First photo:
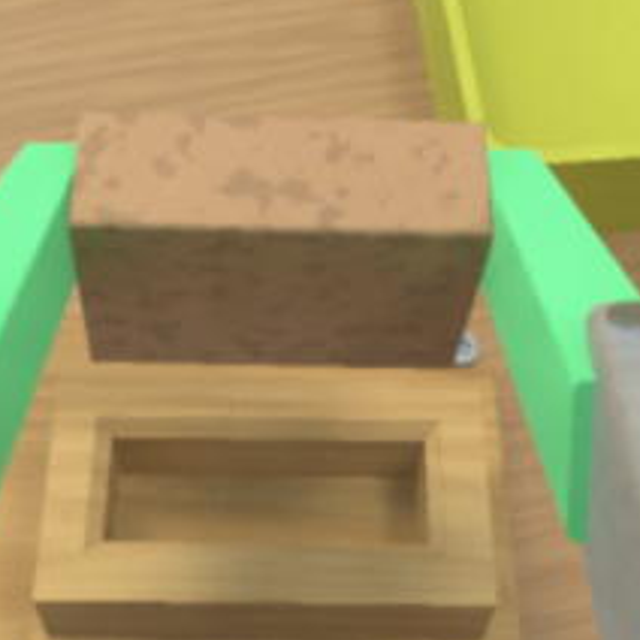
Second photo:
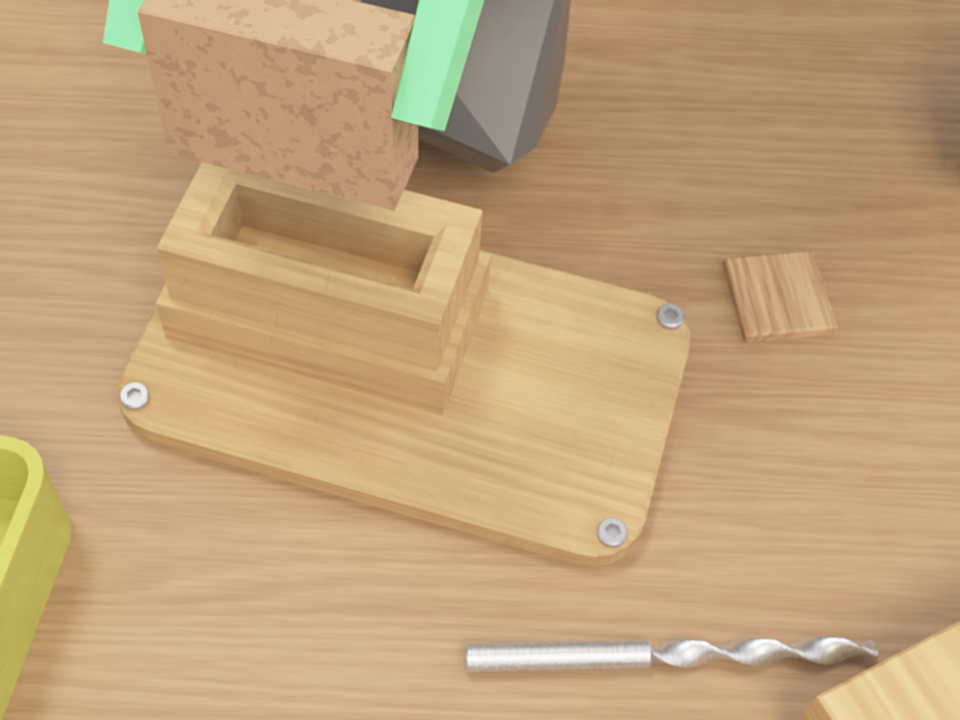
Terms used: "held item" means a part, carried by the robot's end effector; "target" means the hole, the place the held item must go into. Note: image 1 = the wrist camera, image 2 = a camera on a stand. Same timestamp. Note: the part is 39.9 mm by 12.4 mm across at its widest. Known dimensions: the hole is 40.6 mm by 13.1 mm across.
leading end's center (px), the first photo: (273, 314)
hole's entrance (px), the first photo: (268, 484)
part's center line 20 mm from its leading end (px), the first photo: (279, 231)
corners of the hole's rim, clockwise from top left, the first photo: (110, 430), (426, 435), (432, 540), (100, 536)
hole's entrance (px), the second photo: (321, 229)
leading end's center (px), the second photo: (294, 156)
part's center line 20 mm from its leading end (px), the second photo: (284, 71)
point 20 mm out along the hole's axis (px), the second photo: (315, 160)
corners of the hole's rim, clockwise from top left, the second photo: (234, 177), (434, 229), (413, 283), (208, 228)
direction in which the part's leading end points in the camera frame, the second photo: [-0.03, 0.55, 0.83]
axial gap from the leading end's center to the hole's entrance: 30 mm
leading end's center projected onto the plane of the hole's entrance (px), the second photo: (305, 262)
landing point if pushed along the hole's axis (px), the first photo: (270, 419)
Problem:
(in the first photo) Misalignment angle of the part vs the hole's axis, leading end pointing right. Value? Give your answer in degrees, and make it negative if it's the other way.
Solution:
-1.0
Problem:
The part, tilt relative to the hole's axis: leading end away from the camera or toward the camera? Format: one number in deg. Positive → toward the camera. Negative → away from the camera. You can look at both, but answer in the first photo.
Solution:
-1.3
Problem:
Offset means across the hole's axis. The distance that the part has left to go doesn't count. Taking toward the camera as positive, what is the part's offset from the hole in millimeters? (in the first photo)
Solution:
-8 mm
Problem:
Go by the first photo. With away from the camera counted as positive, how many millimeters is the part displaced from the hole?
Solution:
8 mm
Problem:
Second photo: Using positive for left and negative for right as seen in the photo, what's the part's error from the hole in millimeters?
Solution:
+4 mm
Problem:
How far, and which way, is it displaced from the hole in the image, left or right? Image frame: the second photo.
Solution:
4 mm left
